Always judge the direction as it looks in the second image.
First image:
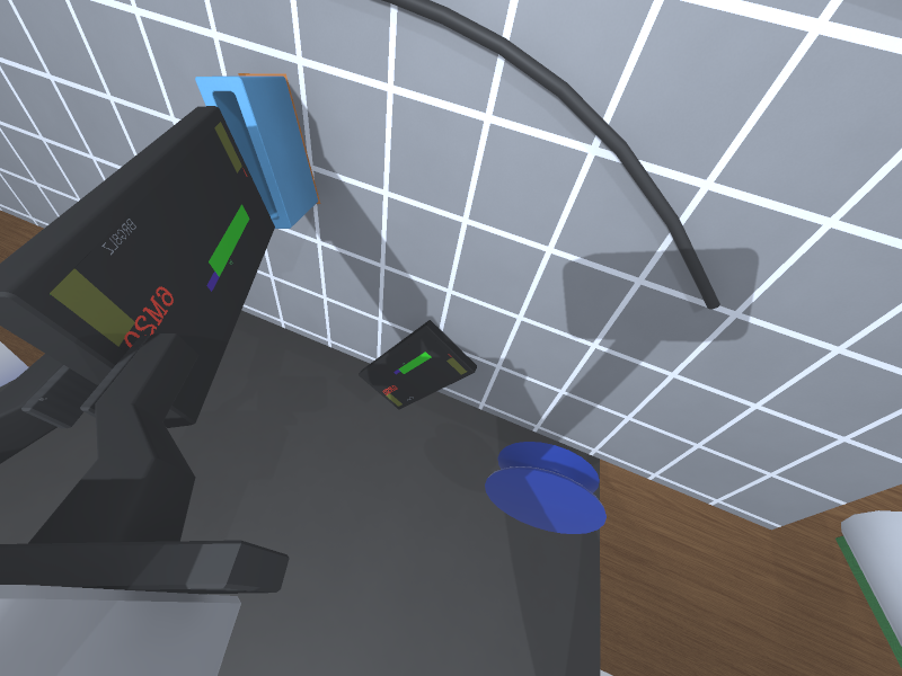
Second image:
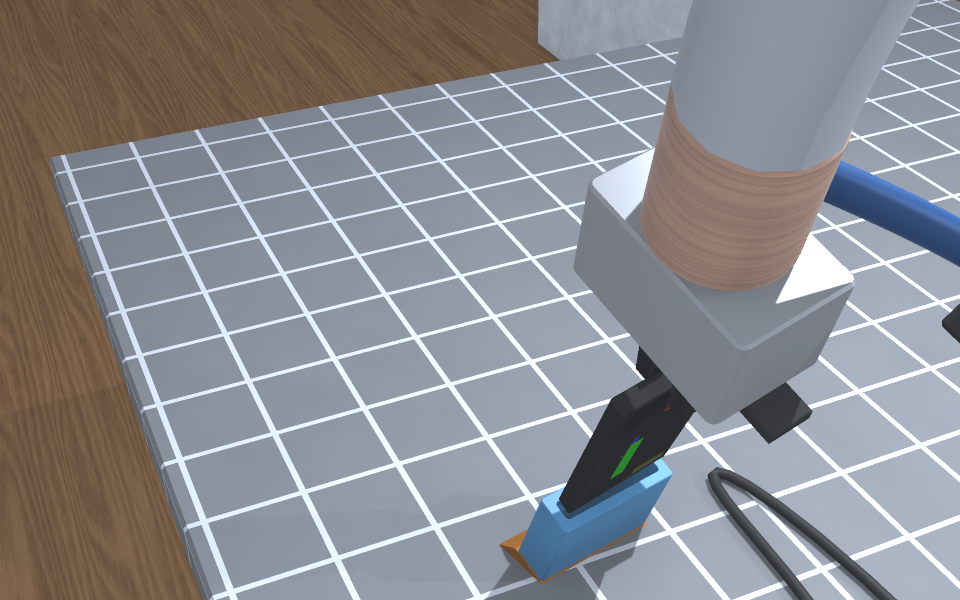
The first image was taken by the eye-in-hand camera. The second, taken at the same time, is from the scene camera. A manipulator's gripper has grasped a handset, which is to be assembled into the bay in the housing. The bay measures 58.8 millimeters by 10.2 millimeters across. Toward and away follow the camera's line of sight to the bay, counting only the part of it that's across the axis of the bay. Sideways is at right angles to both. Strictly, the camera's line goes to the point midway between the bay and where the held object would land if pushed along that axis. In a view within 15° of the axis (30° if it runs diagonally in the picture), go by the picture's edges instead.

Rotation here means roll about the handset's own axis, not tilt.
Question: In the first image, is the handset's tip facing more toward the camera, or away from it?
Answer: away

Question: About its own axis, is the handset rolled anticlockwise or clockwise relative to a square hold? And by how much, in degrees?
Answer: clockwise, 1 degree

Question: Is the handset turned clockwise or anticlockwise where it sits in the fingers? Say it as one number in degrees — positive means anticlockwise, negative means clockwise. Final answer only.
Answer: -1
